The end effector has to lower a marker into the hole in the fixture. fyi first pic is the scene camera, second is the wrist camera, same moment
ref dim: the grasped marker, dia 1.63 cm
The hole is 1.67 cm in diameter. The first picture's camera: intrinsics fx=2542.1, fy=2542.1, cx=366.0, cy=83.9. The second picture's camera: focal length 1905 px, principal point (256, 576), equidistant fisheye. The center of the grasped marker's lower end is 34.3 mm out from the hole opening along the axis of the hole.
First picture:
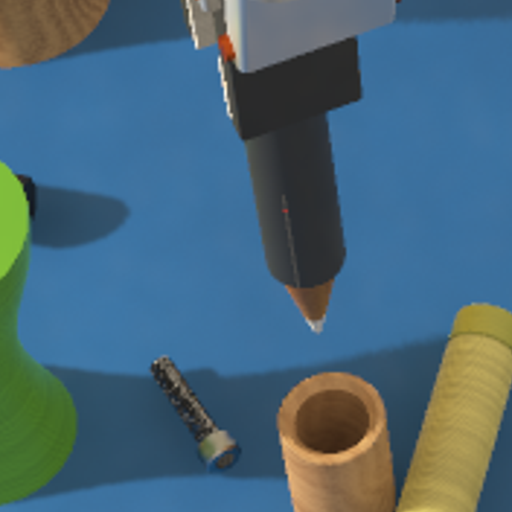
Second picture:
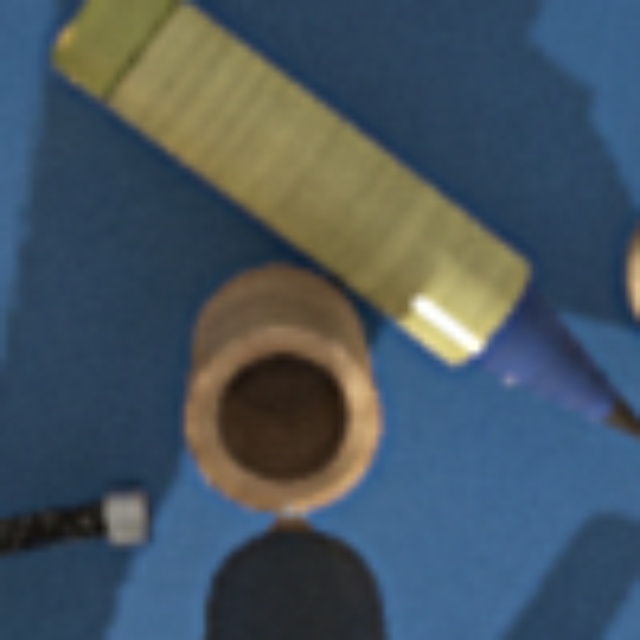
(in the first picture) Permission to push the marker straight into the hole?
Yes. It's lined up and straight, so push it straight in.
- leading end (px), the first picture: (317, 329)
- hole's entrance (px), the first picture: (331, 416)
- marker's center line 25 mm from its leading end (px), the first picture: (306, 260)
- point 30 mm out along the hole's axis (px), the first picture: (319, 341)
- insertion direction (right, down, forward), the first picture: [0.08, 0.63, 0.77]
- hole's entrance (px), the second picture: (283, 422)
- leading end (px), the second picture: (289, 515)
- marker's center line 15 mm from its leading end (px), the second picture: (292, 565)
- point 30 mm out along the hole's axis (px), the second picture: (288, 502)
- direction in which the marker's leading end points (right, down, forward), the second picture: [0.00, -0.36, 0.93]
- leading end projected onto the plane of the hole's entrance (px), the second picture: (283, 421)
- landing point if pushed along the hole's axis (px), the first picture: (331, 416)
